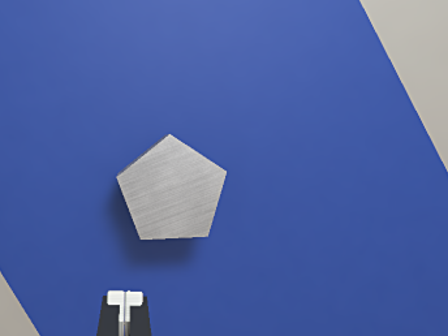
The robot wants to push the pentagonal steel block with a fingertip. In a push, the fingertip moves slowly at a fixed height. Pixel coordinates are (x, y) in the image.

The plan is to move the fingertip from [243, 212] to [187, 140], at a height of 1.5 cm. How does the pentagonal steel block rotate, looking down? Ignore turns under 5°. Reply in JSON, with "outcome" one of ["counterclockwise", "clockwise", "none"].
{"outcome": "counterclockwise"}
